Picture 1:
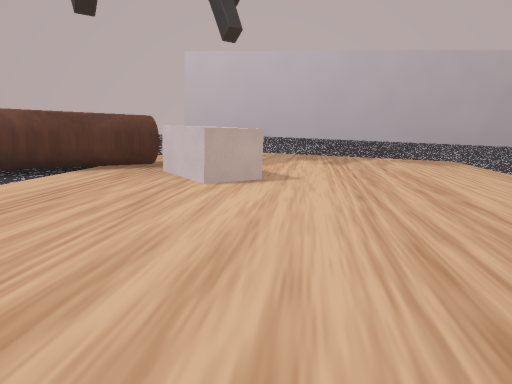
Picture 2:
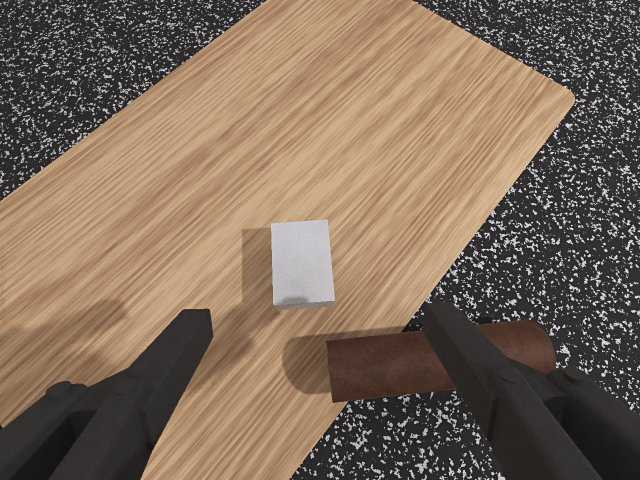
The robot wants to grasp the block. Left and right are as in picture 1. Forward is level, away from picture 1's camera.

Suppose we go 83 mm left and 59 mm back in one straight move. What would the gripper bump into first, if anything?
Nothing
